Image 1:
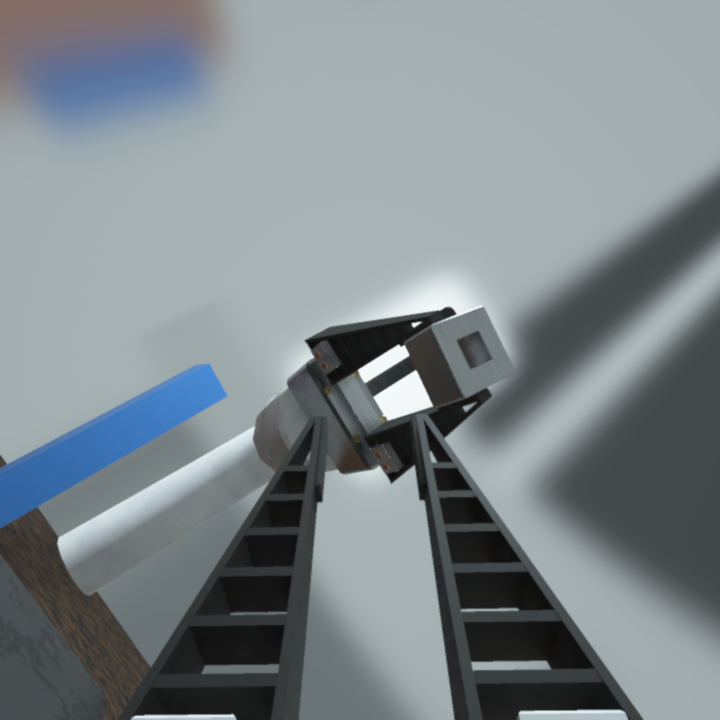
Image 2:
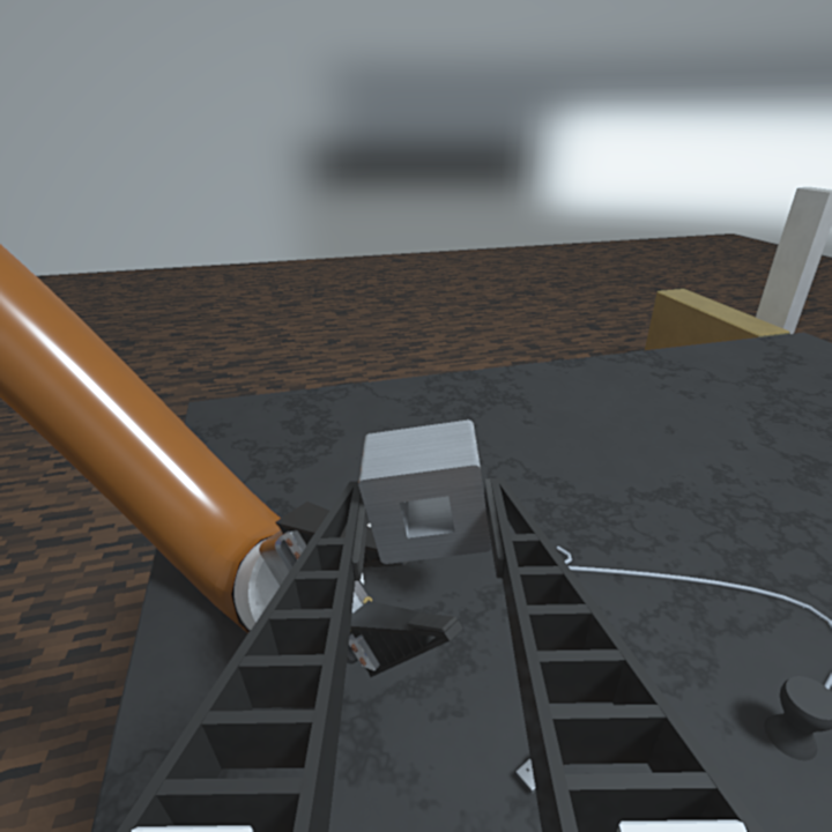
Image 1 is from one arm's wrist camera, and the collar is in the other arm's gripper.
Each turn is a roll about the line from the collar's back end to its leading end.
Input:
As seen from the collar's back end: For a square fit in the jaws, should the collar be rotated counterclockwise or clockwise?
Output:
Clockwise

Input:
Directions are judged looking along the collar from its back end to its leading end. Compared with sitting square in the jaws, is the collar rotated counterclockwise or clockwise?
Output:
Counterclockwise

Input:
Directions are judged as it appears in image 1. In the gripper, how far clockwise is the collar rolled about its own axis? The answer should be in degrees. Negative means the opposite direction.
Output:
8

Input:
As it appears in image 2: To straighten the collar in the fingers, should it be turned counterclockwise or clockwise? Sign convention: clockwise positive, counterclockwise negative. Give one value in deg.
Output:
8
